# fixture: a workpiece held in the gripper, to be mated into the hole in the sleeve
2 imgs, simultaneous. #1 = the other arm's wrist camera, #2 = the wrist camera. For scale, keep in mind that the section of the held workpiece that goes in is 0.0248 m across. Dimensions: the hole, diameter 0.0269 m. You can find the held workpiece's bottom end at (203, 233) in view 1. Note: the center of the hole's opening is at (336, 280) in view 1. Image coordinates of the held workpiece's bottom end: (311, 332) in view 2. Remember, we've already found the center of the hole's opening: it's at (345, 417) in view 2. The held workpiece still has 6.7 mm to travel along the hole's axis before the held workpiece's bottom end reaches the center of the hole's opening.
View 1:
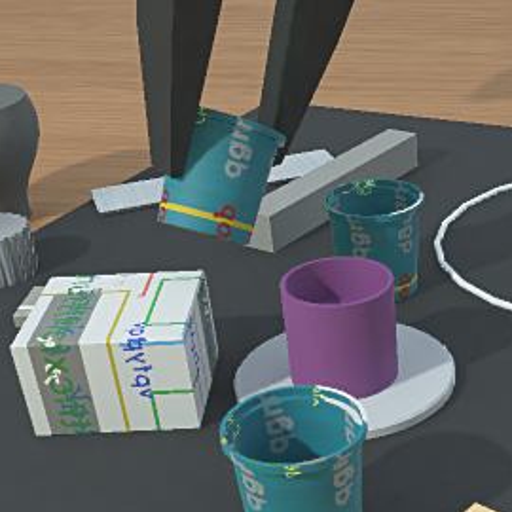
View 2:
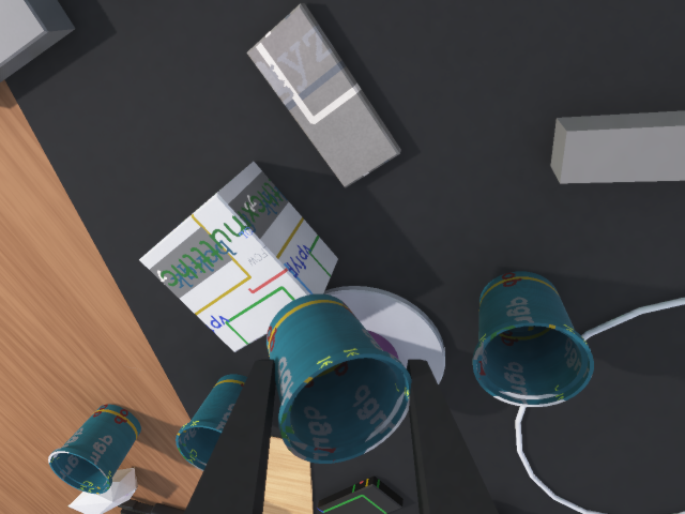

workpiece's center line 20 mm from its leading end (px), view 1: (220, 159)
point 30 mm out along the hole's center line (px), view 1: (326, 168)
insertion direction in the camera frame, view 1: [0.04, 0.82, 0.57]
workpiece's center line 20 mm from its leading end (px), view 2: (334, 381)
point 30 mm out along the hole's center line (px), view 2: (323, 504)
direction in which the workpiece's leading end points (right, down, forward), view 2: [-0.34, -0.43, 0.84]
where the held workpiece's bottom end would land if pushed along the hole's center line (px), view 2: (317, 317)
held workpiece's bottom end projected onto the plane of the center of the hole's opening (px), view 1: (207, 256)

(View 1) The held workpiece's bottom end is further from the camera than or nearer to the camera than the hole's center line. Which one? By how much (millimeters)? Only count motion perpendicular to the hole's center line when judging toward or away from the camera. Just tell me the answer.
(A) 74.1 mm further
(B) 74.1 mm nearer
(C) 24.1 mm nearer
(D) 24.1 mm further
D

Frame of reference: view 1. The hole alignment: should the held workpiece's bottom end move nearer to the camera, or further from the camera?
nearer

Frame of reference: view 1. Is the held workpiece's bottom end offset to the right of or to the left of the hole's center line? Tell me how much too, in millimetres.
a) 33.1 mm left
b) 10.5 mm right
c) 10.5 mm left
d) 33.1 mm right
a

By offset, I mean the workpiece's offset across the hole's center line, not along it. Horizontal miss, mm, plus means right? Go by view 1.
-33.1 mm

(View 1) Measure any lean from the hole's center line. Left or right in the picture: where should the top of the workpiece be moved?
Left

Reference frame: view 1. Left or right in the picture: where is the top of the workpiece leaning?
Right

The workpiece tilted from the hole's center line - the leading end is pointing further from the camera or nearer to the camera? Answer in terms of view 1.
nearer

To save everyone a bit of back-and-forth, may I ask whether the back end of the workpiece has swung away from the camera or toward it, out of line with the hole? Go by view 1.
Away

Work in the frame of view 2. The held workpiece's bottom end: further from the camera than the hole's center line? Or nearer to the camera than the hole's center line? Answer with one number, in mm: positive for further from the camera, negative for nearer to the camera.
-37.0

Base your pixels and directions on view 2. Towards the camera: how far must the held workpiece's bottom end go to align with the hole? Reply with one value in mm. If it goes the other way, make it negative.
-37.0

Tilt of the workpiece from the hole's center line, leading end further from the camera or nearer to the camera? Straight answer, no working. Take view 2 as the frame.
further

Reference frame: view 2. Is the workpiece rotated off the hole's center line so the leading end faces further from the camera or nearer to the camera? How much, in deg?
12° further
